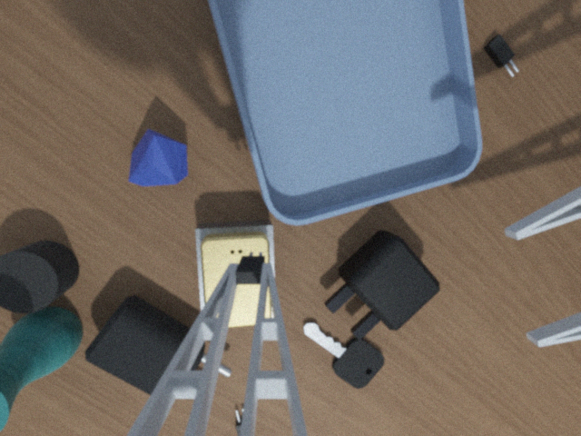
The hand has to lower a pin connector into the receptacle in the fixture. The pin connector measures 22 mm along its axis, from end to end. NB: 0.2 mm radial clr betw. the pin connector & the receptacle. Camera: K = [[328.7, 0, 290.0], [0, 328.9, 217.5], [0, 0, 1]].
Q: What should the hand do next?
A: Tilt the pin connector's back end 9.0° to the right and 4.2° toward the top of the picture, pivoting on its tip. Move the pin connector 7.6 mm to the left and 5.8 mm toward the bottom of the picture. Then slide it straight in.
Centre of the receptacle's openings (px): [236, 251]
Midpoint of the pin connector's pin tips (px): [256, 253]
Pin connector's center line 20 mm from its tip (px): [249, 275]
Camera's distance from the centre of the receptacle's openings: 15.0 cm
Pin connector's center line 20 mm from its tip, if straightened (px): [259, 270]
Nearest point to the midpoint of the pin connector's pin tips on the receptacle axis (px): [236, 269]
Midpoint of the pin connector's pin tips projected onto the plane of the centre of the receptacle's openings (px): [253, 238]
